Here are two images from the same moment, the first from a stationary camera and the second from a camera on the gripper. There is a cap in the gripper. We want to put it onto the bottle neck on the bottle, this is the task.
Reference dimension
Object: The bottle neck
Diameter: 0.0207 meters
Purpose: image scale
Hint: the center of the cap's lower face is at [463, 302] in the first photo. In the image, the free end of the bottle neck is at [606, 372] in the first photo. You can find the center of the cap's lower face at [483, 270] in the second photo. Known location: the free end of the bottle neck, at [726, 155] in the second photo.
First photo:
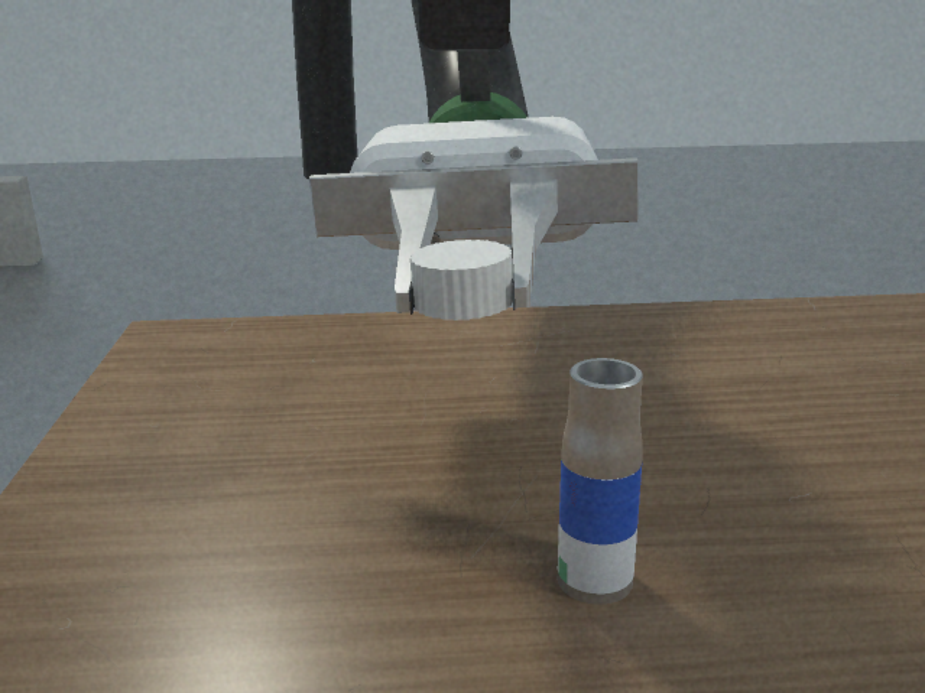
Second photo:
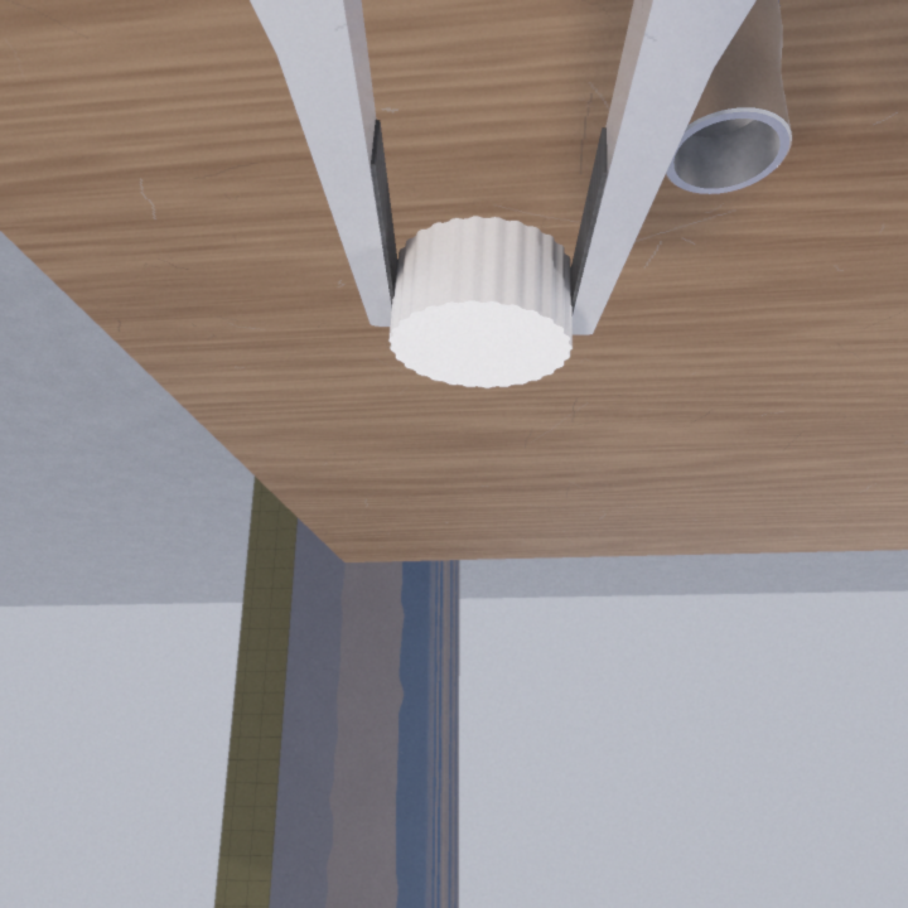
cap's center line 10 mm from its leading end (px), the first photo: [461, 267]
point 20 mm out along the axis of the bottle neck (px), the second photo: [740, 257]
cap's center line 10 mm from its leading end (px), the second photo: [481, 325]
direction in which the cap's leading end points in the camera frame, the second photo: [0.05, -0.93, 0.35]
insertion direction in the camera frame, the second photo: [0.00, -0.94, 0.35]
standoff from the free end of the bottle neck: 22 mm
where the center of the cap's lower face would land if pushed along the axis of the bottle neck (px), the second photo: [482, 160]
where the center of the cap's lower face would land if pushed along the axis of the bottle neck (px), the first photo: [464, 372]
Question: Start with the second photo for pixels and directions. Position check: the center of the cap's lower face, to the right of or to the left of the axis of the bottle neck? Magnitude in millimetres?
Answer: left, 40 mm
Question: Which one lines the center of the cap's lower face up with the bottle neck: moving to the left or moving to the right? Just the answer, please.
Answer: right
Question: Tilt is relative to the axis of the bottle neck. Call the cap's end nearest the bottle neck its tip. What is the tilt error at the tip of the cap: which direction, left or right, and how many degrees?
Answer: Right, 3°
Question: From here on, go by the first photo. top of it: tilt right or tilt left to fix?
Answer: right
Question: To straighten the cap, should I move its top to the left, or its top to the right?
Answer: Top to the right
